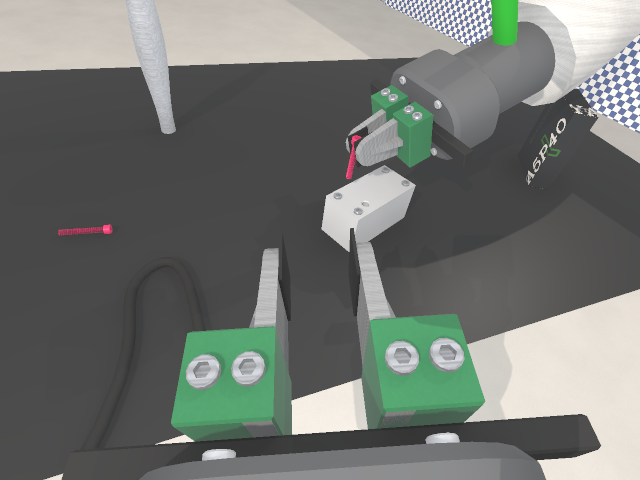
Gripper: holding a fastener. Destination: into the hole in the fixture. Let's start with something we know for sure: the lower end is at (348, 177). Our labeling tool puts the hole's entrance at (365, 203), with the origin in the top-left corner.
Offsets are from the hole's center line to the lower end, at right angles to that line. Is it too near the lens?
No

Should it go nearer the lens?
Yes

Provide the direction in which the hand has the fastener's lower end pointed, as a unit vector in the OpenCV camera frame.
[-0.12, 0.66, 0.74]

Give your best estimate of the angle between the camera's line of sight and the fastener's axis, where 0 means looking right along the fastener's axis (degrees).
53

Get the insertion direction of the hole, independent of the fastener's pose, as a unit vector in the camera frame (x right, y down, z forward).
[-0.10, 0.69, 0.72]

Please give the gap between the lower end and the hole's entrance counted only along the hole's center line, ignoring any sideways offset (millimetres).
9.8

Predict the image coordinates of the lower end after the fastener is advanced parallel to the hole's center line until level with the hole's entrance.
(346, 188)
